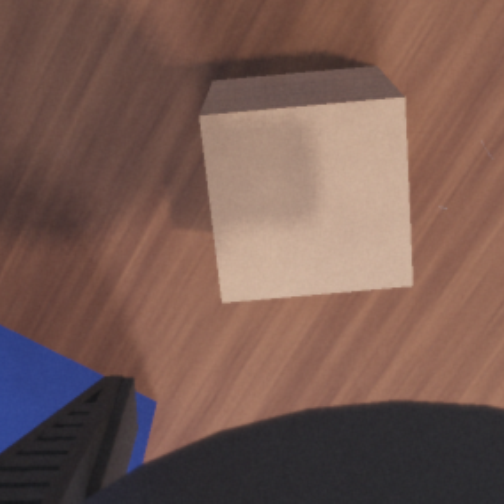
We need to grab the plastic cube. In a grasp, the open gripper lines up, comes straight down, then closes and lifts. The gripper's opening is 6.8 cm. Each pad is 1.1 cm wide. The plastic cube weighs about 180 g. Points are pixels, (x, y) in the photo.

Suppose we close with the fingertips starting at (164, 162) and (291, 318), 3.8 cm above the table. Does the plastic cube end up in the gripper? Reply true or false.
false
